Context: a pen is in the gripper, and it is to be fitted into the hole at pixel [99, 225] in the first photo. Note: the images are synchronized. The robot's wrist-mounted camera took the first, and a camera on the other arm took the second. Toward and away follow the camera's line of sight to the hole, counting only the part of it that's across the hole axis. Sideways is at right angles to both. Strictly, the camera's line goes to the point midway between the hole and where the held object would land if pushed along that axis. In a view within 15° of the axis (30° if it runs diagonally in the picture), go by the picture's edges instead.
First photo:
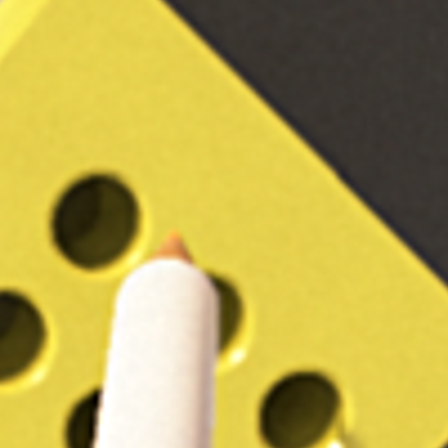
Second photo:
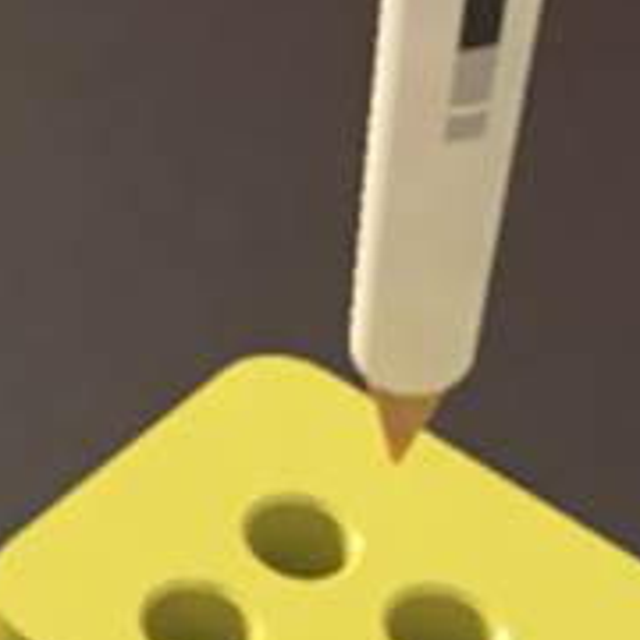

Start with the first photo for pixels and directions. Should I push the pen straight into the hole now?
Not yet. Tilt the pen's back end 12 degrees right and 15 degrees up in the image, pivoting on its leading end. Move the pen 6.5 mm left. Then guide it straight in.
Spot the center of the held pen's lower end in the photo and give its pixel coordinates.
(174, 234)
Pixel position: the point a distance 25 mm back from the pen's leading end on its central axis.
(166, 324)
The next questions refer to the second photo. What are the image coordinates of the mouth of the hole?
(301, 536)
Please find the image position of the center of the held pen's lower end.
(395, 460)
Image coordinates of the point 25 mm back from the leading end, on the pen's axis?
(415, 321)
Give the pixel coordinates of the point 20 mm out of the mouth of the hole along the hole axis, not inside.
(346, 395)
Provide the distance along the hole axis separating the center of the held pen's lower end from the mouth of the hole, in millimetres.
11.8
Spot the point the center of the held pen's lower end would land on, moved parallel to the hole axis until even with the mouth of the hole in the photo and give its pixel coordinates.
(366, 541)
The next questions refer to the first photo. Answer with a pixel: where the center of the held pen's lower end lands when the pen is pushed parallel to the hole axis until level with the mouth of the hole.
(155, 225)
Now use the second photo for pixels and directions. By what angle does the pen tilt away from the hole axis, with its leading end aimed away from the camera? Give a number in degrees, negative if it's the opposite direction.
18
